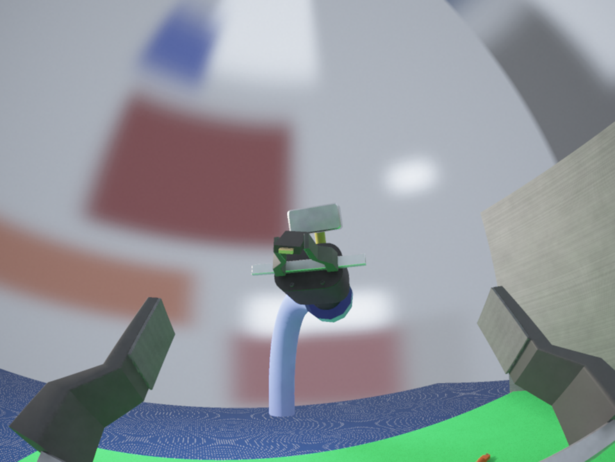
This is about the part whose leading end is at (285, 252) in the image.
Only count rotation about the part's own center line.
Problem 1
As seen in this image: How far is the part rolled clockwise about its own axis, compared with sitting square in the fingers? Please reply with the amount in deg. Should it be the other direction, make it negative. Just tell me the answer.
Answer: 11

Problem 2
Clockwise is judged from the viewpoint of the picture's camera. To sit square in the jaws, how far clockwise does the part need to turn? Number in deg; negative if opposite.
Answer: -11
